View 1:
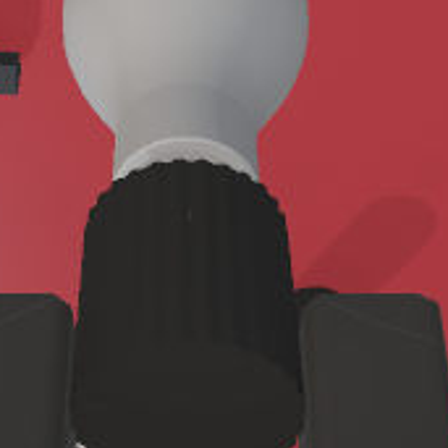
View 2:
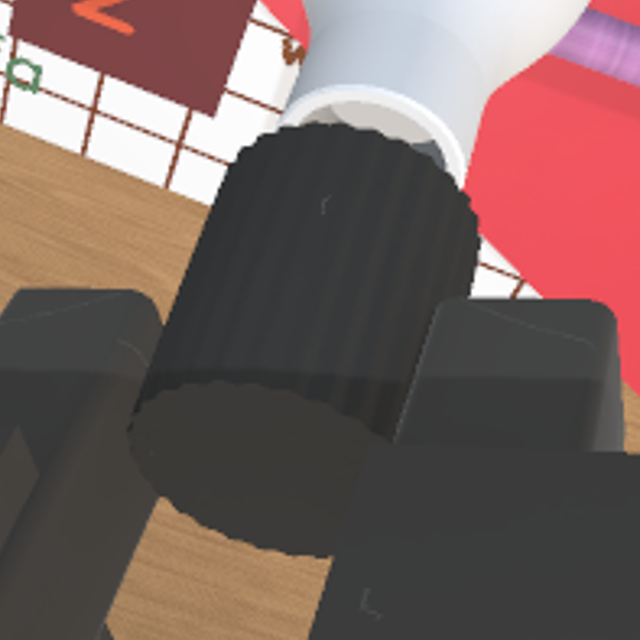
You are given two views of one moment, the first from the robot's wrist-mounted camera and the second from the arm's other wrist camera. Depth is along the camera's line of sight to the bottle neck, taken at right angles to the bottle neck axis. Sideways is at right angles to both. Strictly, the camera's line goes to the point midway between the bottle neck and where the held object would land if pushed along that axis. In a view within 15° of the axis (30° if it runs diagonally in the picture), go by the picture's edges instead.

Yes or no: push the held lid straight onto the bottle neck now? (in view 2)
Yes. It's lined up and straight, so guide it straight on.
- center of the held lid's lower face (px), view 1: (186, 238)
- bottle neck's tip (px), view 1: (186, 198)
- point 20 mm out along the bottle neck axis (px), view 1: (186, 326)
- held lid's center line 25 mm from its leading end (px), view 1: (188, 418)
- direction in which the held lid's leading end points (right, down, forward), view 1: [-0.01, -0.72, 0.69]
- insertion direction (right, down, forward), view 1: [0.00, -0.73, 0.69]
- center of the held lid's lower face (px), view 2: (349, 222)
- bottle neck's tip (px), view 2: (367, 163)
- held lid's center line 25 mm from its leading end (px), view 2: (274, 475)
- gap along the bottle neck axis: 6.9 mm
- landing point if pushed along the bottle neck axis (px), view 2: (368, 164)
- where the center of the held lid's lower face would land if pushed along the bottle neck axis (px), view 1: (185, 197)
